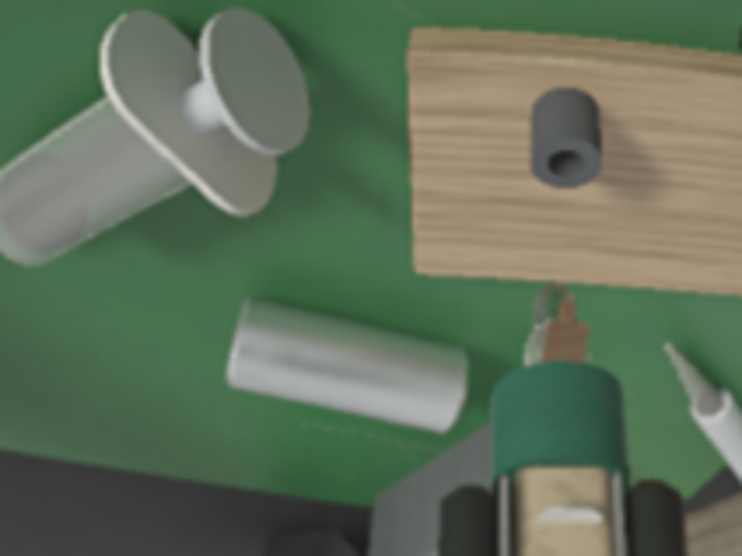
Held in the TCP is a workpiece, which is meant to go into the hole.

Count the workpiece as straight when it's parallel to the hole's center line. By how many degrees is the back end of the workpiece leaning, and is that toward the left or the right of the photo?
2°, toward the right.

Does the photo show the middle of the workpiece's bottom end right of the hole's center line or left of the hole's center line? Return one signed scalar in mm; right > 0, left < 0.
-2

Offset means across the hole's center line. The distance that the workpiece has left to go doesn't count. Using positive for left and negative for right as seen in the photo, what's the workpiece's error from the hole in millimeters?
+2 mm

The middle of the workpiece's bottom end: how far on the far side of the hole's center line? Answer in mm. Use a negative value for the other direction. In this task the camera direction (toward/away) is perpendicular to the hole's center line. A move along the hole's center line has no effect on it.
0

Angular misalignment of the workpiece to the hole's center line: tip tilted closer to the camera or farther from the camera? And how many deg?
0°

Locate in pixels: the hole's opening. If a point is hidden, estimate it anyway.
(566, 164)

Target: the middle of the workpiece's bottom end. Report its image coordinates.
(554, 288)

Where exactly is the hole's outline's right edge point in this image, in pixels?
(585, 164)

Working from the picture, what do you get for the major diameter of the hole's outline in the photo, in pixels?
39 px

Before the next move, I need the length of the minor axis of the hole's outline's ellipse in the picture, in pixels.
27 px

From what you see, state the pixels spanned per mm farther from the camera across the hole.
4.2
